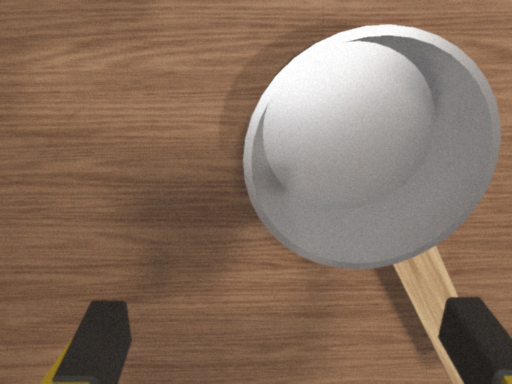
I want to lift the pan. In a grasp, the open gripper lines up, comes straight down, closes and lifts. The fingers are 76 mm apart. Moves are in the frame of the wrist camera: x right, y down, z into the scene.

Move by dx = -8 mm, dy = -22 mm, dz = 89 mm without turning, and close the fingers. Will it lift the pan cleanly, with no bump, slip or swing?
No.

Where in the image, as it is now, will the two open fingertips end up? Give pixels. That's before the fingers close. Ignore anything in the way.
(169, 212) and (340, 211)

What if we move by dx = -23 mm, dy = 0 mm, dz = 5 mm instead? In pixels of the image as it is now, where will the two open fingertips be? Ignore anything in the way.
(44, 315) and (342, 311)
